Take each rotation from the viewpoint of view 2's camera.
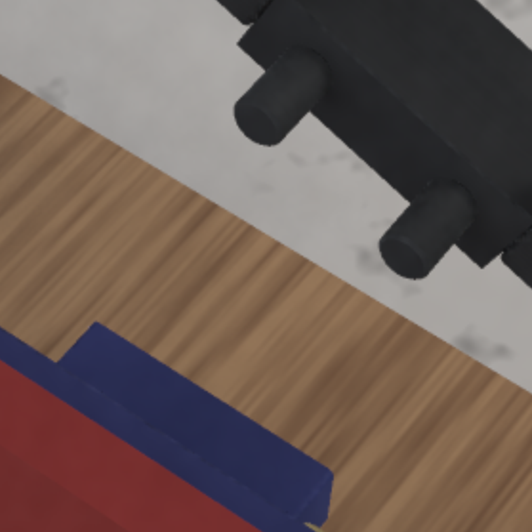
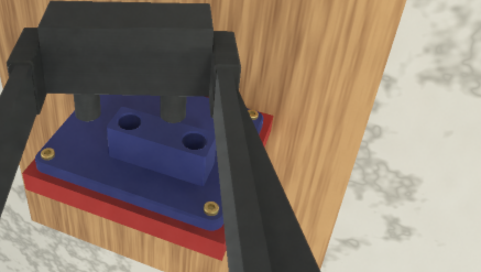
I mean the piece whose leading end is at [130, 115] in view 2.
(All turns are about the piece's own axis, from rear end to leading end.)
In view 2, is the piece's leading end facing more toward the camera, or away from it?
Away
